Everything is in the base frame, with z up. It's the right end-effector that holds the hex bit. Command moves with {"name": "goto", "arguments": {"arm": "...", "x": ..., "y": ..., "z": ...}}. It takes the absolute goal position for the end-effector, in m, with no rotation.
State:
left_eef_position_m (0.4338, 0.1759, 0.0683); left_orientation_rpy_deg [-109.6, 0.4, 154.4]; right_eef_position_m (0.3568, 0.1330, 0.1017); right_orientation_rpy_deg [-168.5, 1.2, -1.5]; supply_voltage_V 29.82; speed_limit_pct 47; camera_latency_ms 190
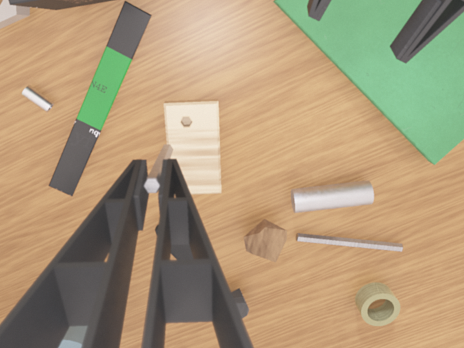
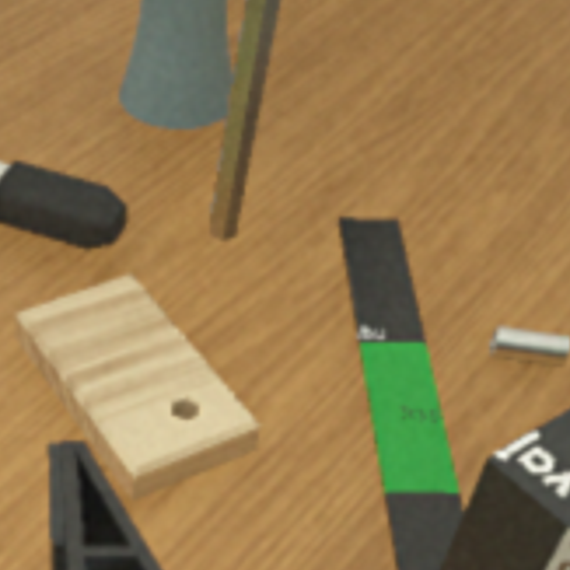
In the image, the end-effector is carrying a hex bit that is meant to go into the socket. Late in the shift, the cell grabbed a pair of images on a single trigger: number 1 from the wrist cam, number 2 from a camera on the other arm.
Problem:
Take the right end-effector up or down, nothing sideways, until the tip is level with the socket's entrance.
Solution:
{"name": "goto", "arguments": {"arm": "right", "x": 0.3568, "y": 0.1330, "z": 0.0626}}
